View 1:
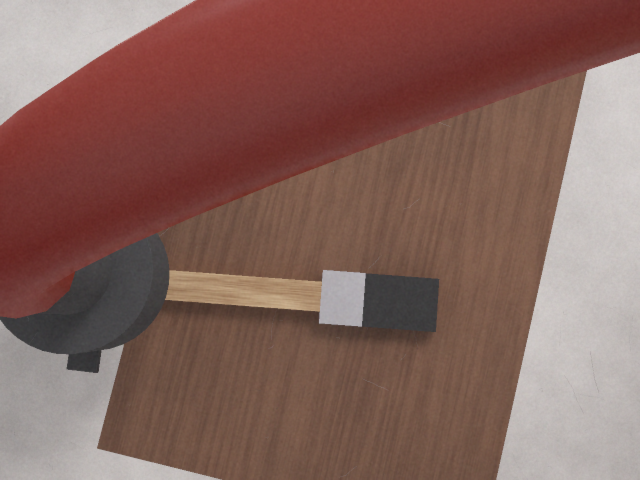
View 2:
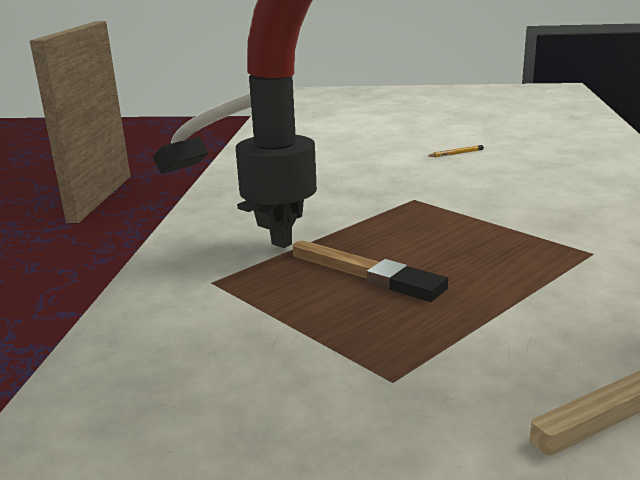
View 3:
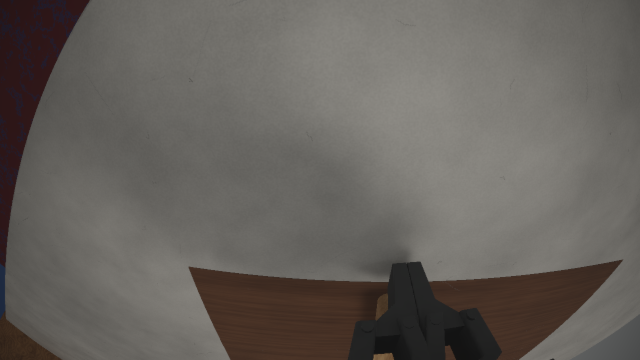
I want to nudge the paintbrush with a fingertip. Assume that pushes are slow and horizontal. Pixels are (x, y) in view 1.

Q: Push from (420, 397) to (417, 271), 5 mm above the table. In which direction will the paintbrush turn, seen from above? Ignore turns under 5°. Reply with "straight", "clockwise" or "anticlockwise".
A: anticlockwise
